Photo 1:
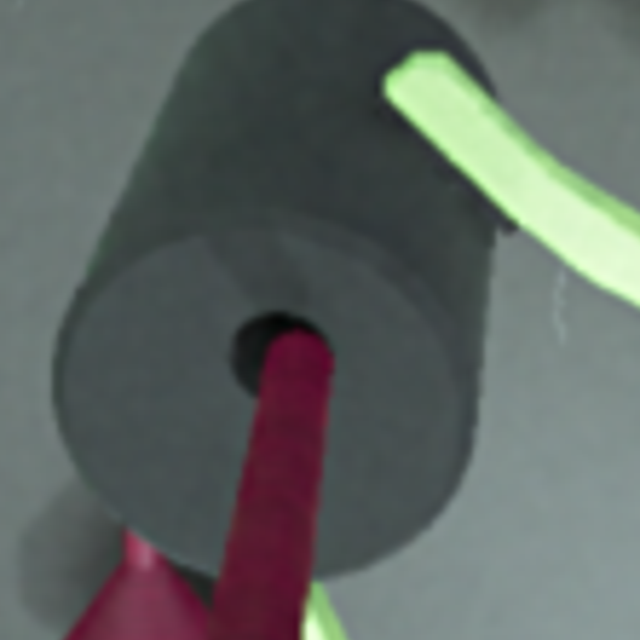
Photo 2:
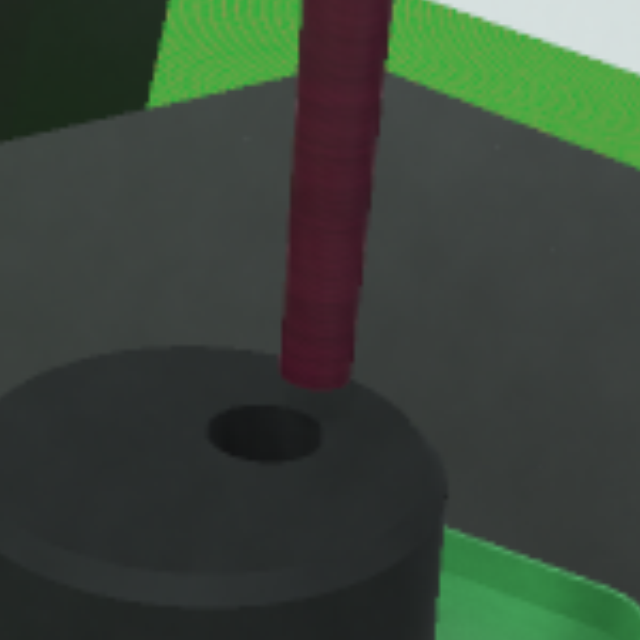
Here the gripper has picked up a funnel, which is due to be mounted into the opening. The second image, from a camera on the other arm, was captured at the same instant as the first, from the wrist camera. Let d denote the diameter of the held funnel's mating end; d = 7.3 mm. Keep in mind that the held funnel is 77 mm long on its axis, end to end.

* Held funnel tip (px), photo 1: x=300, y=361
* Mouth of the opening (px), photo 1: x=281, y=359
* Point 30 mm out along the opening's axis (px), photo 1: x=230, y=551
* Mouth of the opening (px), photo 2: x=265, y=432
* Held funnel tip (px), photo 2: x=315, y=372
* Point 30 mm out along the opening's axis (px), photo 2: x=282, y=81
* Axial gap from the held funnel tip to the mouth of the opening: 0.0054 m
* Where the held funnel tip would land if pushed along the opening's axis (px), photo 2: x=312, y=431
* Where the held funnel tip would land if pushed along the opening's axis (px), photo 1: x=307, y=331
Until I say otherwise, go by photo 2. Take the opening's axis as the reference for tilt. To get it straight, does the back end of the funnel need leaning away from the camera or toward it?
Away from the camera
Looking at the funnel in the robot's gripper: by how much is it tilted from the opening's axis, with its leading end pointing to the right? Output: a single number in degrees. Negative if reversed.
-1
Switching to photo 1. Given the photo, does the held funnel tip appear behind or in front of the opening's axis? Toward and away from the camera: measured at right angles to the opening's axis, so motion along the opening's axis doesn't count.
In front
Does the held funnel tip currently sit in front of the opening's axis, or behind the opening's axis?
In front
